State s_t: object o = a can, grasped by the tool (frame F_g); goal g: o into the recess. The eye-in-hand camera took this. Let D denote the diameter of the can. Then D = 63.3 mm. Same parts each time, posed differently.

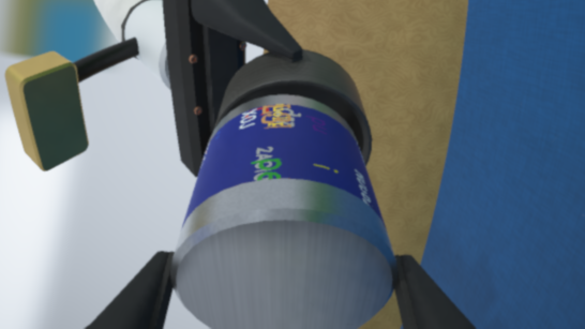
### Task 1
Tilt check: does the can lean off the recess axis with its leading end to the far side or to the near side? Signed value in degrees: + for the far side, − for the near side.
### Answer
5
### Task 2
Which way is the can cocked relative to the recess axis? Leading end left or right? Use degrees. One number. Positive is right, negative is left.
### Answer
-1
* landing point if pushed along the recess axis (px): [283, 145]

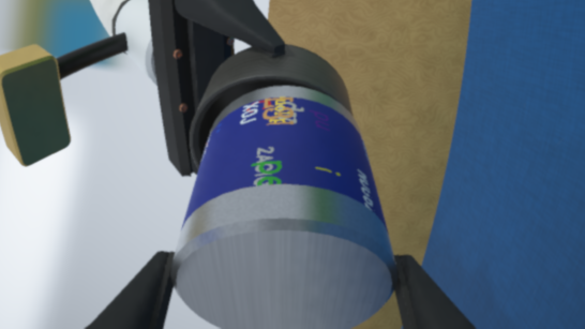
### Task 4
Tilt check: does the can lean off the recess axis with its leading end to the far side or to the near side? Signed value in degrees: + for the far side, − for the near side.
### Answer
0
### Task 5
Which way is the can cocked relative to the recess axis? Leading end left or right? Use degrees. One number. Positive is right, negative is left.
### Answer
-1
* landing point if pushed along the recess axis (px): [285, 147]

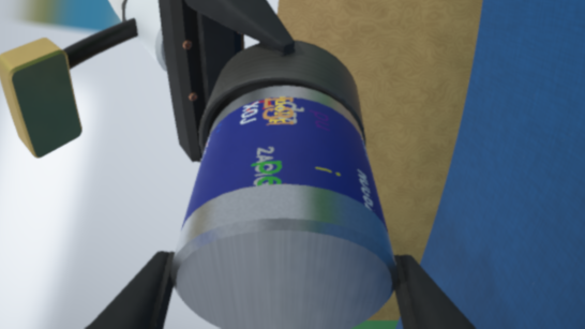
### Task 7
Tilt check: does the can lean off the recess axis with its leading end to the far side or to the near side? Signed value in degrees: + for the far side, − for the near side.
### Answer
5
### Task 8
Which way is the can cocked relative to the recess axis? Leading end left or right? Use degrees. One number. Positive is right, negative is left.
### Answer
-3
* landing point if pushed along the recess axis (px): [286, 143]

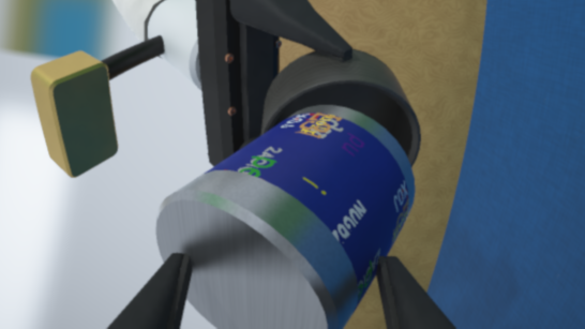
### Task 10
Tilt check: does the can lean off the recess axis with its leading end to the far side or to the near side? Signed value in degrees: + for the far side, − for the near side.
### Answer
14
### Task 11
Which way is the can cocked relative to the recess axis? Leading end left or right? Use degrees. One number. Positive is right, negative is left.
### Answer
29
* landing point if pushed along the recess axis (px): [336, 151]

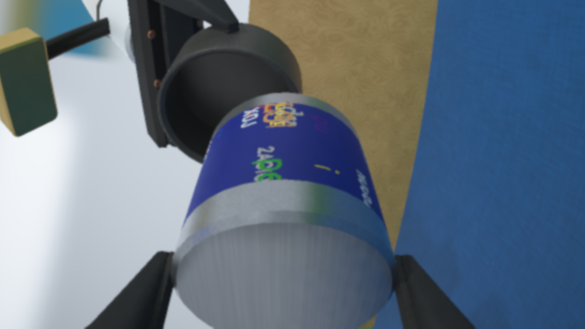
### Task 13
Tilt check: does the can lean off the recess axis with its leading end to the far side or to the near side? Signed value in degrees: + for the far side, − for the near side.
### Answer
5
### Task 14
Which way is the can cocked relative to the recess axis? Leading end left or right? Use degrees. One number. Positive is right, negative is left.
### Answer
1
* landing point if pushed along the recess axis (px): [286, 120]

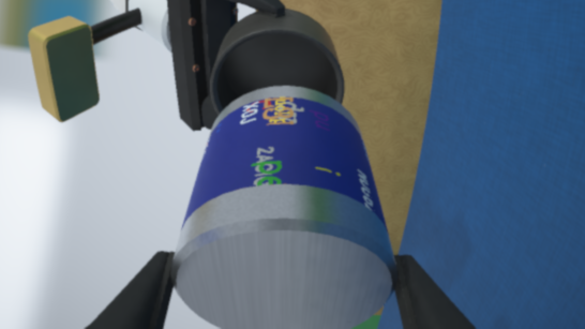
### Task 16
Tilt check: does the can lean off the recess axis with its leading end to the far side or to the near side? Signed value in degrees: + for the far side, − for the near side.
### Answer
2
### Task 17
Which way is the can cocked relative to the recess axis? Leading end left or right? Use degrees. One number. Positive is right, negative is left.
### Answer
1
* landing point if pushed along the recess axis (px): [284, 88]

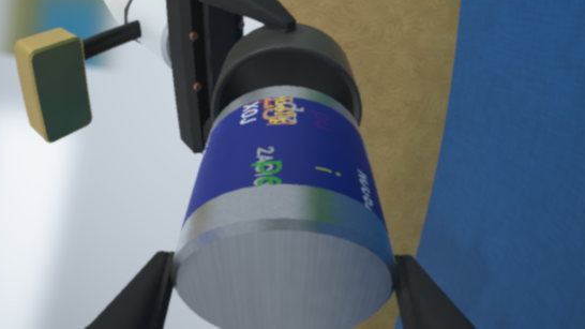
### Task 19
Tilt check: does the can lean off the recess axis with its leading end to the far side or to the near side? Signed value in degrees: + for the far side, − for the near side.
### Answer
0
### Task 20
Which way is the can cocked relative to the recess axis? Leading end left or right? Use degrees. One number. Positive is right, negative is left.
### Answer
0
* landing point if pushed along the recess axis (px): [286, 117]

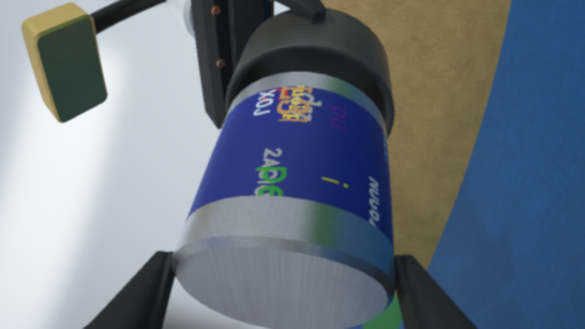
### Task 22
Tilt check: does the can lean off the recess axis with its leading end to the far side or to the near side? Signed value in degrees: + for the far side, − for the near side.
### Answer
0
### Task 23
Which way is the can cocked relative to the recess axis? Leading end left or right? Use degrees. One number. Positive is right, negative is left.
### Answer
0
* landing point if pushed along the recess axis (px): [308, 117]
